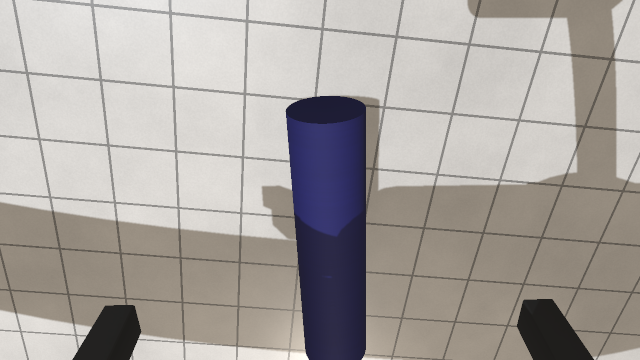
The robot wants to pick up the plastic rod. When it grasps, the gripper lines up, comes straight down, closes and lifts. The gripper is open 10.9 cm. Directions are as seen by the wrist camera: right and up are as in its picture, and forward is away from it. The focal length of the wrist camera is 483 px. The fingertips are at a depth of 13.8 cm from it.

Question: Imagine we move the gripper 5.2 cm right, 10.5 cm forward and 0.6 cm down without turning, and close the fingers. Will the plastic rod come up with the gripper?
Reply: No.

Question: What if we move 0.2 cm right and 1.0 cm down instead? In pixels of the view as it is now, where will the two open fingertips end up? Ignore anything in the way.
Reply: (145, 354) and (526, 349)

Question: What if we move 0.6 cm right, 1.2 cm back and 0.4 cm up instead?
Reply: (144, 318) and (562, 312)
